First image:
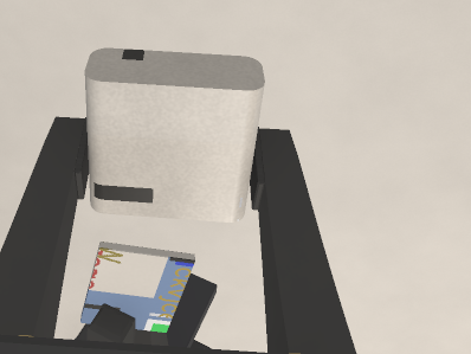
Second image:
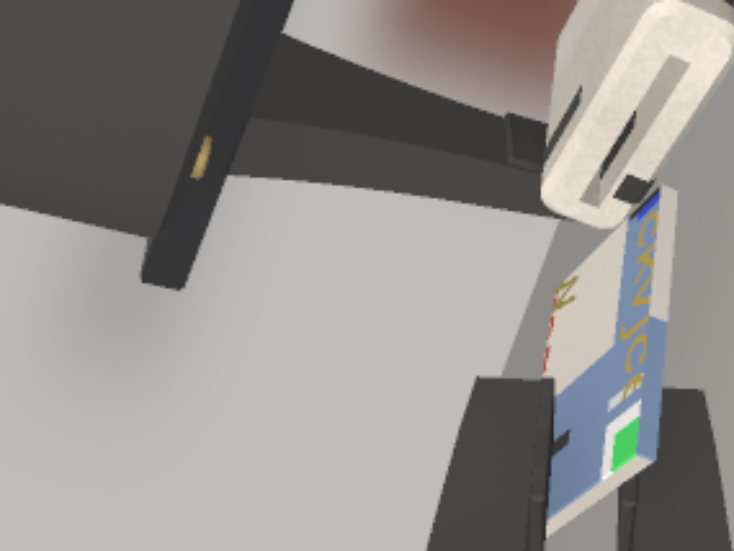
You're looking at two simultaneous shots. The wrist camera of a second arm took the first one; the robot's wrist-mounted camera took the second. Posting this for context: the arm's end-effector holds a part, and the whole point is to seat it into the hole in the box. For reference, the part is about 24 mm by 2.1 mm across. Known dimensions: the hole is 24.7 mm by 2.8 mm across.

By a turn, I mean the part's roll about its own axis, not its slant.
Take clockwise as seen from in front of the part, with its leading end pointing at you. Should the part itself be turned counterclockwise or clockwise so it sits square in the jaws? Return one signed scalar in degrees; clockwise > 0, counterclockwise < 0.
27
